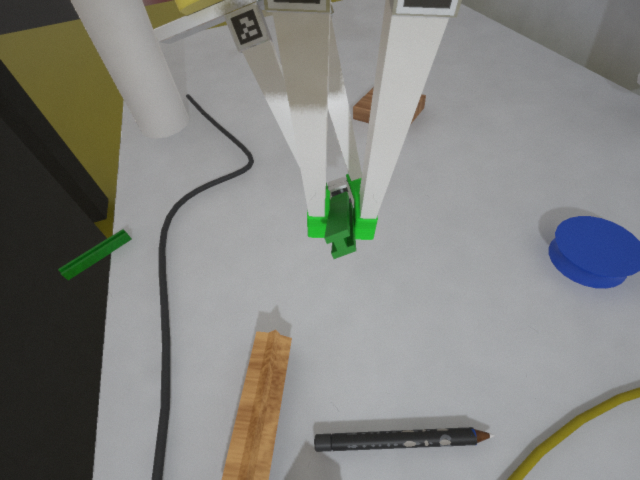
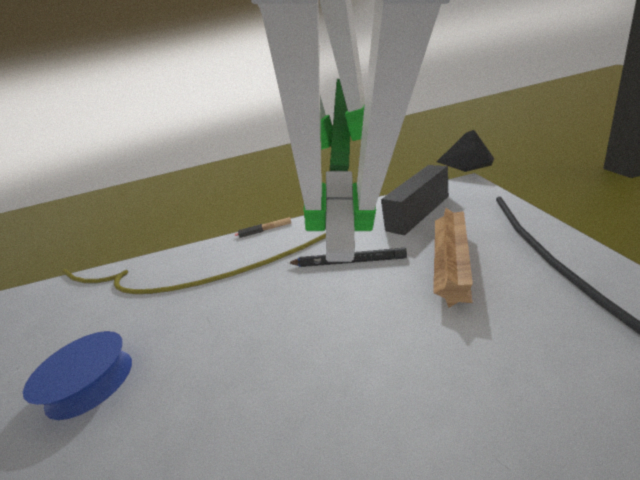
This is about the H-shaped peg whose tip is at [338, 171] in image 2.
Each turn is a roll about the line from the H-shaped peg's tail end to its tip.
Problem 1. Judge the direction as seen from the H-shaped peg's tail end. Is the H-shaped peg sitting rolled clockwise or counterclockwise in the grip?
counterclockwise

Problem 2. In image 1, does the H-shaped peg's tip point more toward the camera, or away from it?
away

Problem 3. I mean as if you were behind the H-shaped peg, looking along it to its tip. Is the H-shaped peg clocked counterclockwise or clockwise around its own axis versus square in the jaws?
counterclockwise
